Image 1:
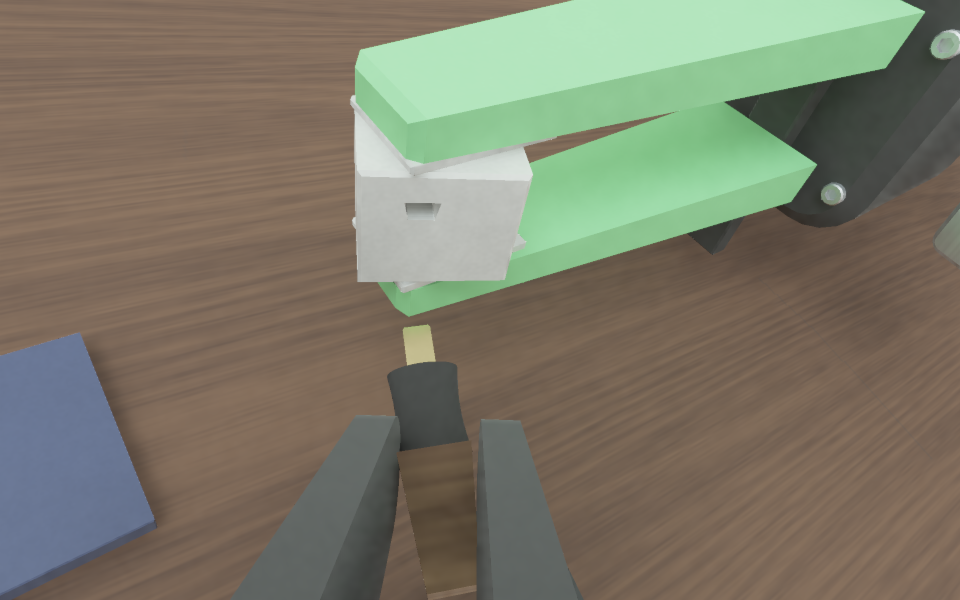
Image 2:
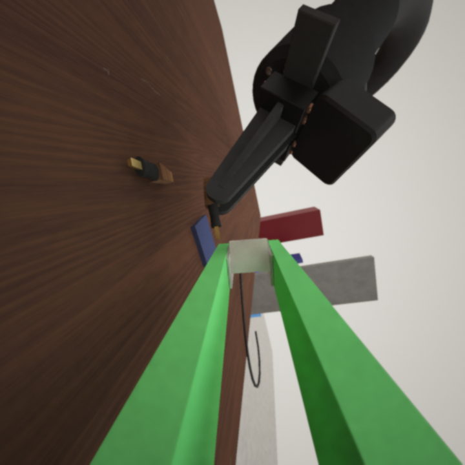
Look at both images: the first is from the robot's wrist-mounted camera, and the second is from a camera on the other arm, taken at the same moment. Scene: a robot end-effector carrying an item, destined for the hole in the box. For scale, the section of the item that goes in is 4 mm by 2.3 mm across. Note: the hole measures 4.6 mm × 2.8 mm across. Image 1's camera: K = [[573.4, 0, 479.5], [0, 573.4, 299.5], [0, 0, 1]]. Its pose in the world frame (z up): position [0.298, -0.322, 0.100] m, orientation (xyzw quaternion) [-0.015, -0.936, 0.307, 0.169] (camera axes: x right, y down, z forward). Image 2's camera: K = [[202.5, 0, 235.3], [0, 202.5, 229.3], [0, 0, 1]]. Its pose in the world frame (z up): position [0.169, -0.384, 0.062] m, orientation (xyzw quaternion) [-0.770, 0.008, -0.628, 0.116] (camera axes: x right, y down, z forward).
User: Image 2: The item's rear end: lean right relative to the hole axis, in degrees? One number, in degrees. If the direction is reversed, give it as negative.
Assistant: -7

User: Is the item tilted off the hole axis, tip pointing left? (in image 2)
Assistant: No

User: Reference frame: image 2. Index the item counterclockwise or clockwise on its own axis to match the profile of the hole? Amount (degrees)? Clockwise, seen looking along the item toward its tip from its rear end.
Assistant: 7° clockwise

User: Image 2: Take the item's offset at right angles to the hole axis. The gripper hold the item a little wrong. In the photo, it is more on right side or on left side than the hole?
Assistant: Left side

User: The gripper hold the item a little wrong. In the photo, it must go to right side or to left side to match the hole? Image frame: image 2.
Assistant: Right side

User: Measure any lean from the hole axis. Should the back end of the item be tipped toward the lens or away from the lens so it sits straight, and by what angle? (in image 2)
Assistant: Away from the lens, 2°

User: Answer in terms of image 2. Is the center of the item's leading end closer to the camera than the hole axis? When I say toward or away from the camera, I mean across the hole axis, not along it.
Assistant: No

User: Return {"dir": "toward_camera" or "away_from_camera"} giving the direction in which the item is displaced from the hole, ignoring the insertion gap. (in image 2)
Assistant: {"dir": "away_from_camera"}
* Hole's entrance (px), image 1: (422, 211)
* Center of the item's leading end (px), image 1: (416, 329)
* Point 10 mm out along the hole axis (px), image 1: (430, 269)
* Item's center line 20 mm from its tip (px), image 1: (435, 461)
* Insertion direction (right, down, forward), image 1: [-0.16, -0.75, 0.64]
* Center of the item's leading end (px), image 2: (218, 239)
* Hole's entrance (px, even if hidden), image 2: (255, 241)
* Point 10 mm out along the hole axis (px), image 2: (253, 223)
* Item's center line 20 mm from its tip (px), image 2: (212, 205)
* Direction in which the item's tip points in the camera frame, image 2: [0.18, 0.98, -0.12]
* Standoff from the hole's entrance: 2.7 mm
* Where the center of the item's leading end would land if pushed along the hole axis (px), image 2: (218, 243)
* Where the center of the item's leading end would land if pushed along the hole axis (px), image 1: (414, 315)

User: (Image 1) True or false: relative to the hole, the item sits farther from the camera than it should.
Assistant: True

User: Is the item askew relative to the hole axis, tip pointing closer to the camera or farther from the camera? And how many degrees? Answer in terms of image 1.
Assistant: 7° closer

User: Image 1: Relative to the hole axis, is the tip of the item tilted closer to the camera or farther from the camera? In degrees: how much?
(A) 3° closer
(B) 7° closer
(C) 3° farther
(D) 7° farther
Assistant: B
